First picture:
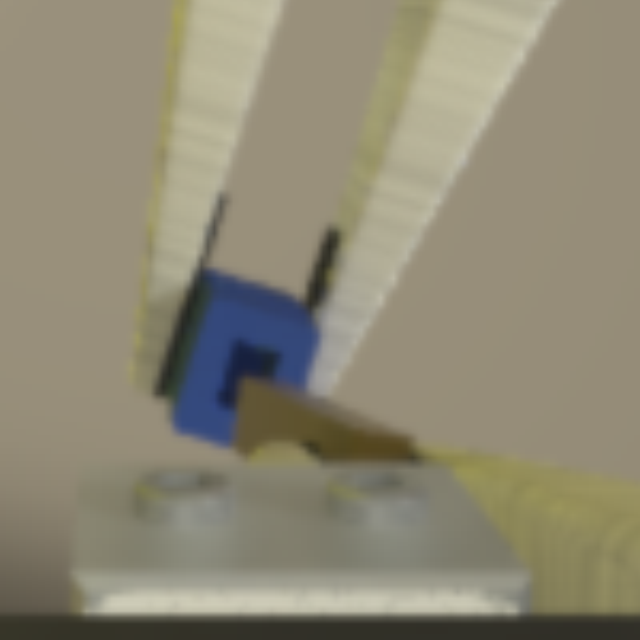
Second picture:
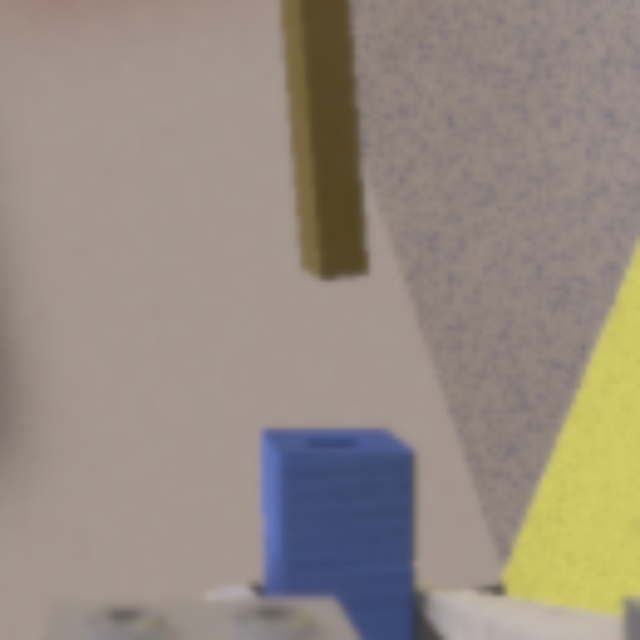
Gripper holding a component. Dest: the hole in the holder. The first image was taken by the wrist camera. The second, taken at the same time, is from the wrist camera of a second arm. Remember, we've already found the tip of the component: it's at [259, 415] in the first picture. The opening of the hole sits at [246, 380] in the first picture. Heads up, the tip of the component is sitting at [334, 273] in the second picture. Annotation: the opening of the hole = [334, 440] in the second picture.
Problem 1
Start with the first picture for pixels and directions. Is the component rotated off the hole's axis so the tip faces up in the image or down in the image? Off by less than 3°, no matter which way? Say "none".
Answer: down
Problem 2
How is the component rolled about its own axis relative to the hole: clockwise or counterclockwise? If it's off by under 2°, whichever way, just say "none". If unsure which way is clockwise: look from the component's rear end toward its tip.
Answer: counterclockwise
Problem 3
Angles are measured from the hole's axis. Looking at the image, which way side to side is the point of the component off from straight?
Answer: Left
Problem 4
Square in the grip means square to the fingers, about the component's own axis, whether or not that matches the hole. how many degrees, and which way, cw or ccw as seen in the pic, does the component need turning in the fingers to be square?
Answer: 9.3° ccw
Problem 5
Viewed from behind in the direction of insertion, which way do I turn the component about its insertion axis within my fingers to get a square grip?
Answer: Anticlockwise
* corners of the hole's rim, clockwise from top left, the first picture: [234, 340], [279, 354], [258, 420], [214, 406]
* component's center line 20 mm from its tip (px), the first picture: [305, 440]
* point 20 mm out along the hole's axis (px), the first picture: [262, 420]
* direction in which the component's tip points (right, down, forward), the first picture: [-0.14, 0.08, 0.99]
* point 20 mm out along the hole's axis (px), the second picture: [334, 247]
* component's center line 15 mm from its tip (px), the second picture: [323, 127]
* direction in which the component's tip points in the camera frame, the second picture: [0.10, 0.98, 0.18]
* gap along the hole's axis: 17.3 mm
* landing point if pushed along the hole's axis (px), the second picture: [334, 440]
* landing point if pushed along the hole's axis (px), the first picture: [246, 381]
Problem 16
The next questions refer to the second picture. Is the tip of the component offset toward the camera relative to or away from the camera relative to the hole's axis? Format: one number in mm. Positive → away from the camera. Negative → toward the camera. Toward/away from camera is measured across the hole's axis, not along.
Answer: 0.1
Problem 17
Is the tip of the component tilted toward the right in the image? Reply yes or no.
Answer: yes
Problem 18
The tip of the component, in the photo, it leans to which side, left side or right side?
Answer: right
